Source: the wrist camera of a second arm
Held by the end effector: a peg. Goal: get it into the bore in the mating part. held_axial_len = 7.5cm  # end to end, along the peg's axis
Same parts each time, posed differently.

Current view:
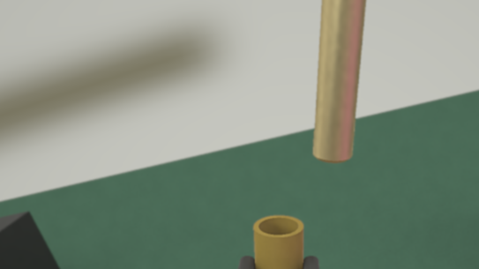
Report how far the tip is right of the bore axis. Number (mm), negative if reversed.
+13.1

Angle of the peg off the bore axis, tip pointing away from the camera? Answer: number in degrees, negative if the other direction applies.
0
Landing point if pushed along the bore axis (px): [329, 235]

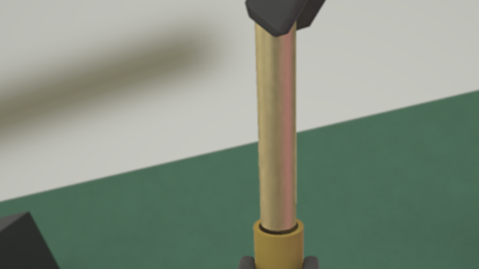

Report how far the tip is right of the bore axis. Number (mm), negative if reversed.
0.0

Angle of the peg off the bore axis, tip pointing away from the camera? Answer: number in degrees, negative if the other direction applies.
0
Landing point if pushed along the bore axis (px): [278, 226]

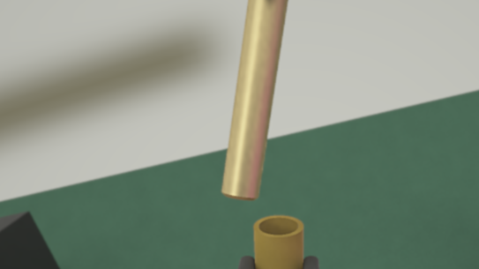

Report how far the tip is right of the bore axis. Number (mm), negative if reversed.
-9.6

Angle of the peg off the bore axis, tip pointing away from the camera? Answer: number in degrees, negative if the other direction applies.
-16
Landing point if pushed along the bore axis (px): [241, 231]
